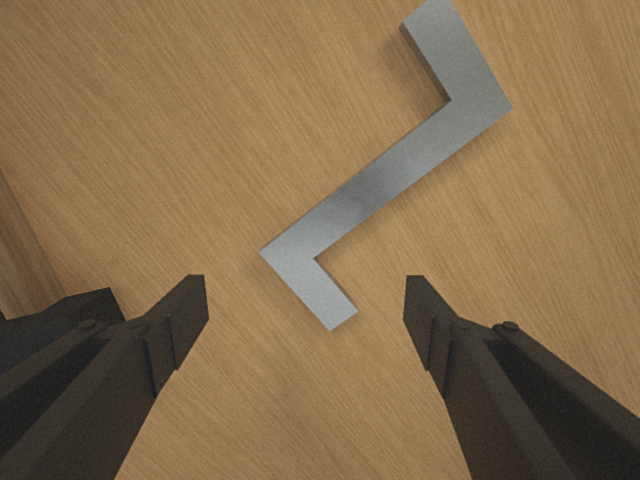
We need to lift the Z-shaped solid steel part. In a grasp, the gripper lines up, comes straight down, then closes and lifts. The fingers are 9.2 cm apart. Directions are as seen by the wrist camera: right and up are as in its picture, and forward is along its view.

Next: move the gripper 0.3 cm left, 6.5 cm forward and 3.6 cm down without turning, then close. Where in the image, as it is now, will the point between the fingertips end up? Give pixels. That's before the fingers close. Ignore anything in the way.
(304, 334)

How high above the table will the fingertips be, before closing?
0.6 cm

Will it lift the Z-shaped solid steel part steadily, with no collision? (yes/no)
no

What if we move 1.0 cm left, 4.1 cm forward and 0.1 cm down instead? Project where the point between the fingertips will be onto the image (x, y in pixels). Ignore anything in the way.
(290, 287)

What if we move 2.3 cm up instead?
(305, 247)

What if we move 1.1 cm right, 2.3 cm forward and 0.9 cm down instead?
(328, 307)

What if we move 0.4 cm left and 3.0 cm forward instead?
(300, 288)
